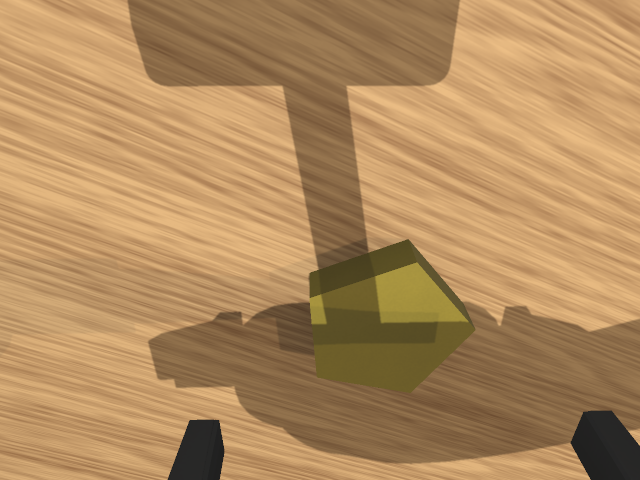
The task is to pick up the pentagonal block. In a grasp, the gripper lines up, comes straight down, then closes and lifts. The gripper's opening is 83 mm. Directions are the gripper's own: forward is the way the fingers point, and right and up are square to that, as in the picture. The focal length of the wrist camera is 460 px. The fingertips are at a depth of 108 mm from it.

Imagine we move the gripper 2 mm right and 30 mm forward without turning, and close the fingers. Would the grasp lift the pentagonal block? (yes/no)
no

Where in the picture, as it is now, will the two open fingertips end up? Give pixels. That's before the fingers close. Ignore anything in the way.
(244, 345) and (529, 339)

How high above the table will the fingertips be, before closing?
17 mm

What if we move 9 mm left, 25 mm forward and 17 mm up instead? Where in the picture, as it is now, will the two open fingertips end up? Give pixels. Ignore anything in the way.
(196, 311) and (512, 304)
